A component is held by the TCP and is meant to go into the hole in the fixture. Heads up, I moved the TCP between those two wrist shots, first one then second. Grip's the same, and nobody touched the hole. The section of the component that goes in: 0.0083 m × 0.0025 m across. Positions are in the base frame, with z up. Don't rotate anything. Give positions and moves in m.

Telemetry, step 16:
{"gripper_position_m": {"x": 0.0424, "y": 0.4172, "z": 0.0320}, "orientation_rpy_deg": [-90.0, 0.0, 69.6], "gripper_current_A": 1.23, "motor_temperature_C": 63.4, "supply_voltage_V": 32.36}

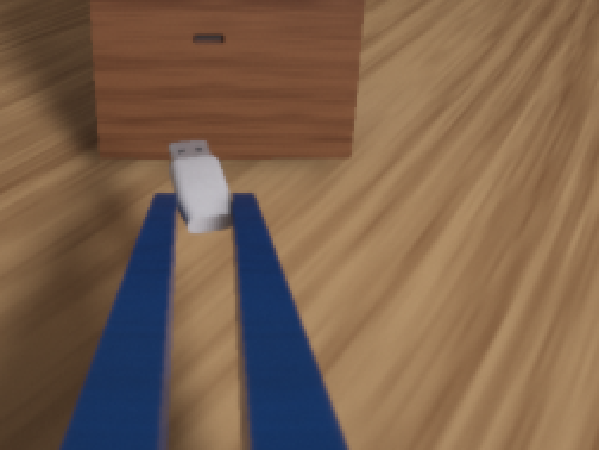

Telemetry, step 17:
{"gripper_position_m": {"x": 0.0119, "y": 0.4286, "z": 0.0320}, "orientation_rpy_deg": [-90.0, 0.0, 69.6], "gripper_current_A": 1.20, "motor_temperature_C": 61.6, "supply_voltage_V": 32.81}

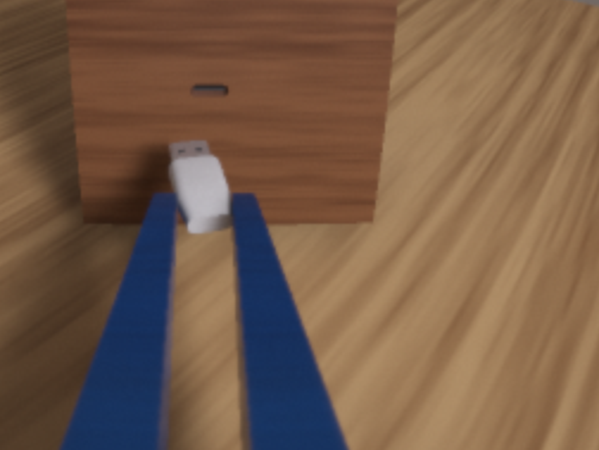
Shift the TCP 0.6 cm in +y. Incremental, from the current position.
{"x": 0.0000, "y": 0.0060, "z": 0.0000}

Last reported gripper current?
1.20 A
